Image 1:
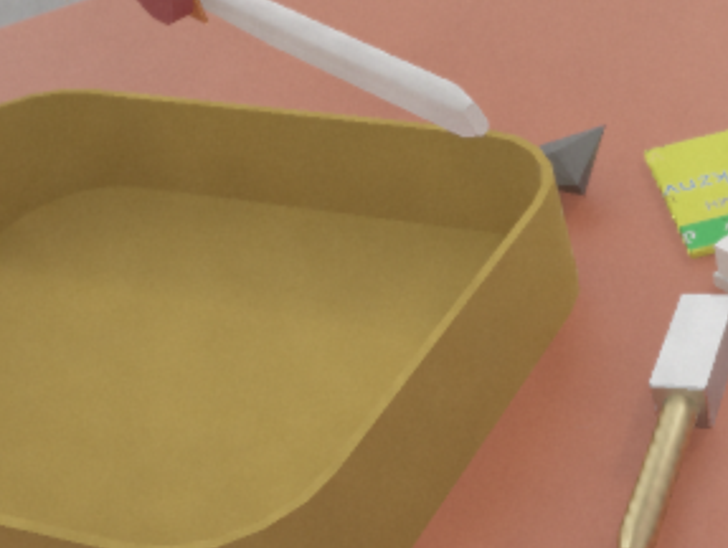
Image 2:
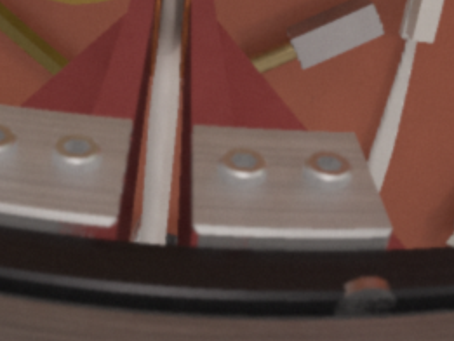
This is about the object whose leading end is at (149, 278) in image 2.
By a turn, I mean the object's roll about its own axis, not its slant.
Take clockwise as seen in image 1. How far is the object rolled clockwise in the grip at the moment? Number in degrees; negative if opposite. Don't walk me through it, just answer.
-19

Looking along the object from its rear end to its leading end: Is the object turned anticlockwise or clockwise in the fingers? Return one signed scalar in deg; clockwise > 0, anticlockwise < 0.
19

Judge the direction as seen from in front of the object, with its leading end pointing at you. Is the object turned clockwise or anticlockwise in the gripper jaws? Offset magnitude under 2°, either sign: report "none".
anticlockwise

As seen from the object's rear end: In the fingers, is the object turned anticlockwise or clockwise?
clockwise
